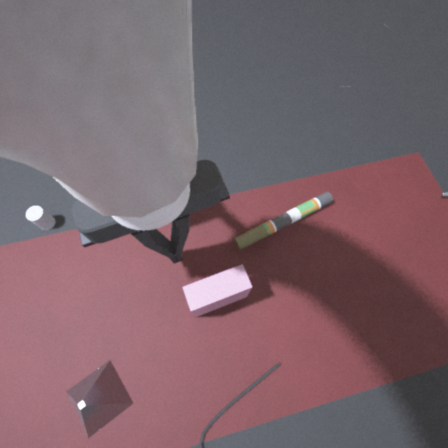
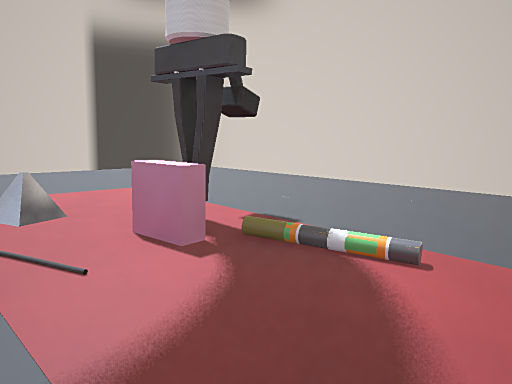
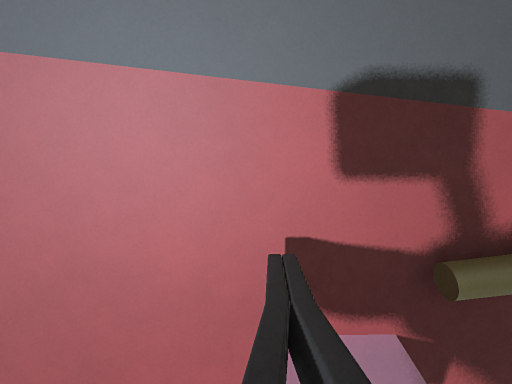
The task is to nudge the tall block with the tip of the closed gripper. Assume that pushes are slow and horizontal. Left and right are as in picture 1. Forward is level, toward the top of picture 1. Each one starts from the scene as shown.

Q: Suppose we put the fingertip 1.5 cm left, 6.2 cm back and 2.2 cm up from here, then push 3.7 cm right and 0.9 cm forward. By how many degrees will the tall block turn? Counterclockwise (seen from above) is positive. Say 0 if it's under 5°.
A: 0

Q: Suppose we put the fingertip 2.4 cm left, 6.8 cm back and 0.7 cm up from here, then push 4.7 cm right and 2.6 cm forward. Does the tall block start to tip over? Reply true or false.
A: false

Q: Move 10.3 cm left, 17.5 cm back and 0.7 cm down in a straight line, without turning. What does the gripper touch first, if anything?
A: The solid steel pyramid

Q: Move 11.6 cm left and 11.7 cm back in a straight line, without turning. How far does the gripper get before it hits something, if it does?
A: All the way

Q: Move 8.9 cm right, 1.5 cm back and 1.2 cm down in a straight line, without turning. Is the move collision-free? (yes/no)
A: no

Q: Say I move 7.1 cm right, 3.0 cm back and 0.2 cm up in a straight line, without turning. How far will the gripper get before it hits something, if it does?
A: About 5.5 cm
